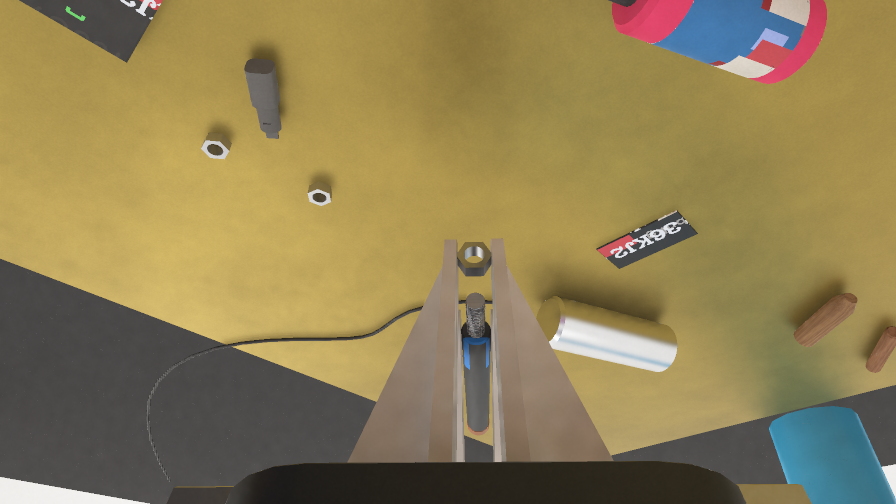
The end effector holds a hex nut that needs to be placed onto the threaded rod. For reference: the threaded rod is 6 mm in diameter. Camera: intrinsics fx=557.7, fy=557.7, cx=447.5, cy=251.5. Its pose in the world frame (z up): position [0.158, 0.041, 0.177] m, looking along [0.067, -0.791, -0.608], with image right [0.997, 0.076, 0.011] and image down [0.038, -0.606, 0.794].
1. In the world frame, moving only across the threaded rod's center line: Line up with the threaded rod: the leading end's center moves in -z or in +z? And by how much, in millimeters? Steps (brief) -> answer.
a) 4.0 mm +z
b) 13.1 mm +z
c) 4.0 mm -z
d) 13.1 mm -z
Move right ≈ 0.0 mm, along [0.99, 0.13, 0.02]
Move away from the camera ≈ -13.1 mm, along [0.02, 0.03, -1.00]
z: 0.0 × 0.02 + -13.1 × -1.0 = 13.1 mm
Final answer: b

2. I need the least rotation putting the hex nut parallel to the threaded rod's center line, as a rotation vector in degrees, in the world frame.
[0, 0, 0]

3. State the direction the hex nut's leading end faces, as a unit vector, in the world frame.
[0.13, -0.99, -0.03]

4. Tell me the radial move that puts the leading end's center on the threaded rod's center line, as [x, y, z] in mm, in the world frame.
[-0.2, -0.4, 13.1]

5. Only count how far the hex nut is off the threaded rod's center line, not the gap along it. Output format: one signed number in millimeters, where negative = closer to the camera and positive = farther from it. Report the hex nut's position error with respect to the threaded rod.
13.1

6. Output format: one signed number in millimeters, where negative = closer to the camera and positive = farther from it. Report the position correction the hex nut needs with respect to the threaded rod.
-13.1

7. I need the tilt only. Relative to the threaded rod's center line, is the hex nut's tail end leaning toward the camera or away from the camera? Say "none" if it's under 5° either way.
none

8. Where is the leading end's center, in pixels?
[474, 264]

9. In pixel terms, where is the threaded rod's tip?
[475, 300]

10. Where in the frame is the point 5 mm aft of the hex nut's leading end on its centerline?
[474, 254]

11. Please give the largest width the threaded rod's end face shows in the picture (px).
19 px

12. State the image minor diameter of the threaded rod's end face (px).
17 px

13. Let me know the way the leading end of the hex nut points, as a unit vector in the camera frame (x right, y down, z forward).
[0.06, 0.58, 0.81]

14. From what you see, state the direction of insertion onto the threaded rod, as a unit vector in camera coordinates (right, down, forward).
[0.05, 0.58, 0.81]

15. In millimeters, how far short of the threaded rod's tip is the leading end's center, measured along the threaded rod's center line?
0.2 mm

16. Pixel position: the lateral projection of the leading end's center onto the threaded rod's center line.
[475, 300]

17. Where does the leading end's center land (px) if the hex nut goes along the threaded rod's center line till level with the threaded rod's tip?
[474, 264]
